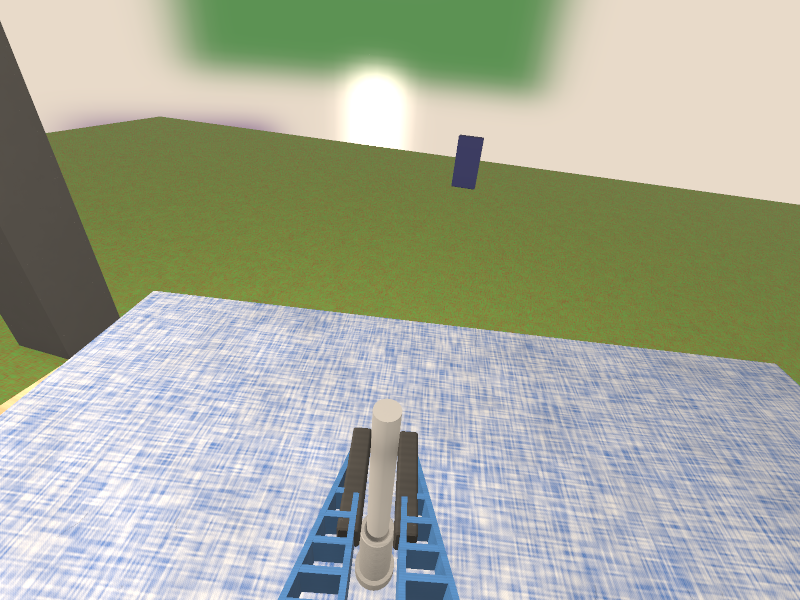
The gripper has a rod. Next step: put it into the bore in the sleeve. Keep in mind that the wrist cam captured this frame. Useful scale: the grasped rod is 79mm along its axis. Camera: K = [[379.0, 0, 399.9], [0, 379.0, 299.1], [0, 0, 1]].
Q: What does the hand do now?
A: It's lined up and straight, so guide it straight in.
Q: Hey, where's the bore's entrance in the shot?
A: [377, 528]
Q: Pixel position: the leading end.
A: [377, 525]
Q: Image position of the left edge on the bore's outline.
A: [365, 527]
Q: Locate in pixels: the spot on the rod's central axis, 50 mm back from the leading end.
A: [383, 460]
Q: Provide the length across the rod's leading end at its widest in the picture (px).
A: 23 px
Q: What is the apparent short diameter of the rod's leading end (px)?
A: 22 px
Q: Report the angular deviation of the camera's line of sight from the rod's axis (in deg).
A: 26 deg
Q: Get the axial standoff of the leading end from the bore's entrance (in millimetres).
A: 2.1 mm
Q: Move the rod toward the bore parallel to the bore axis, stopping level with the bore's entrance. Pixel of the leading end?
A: [377, 528]
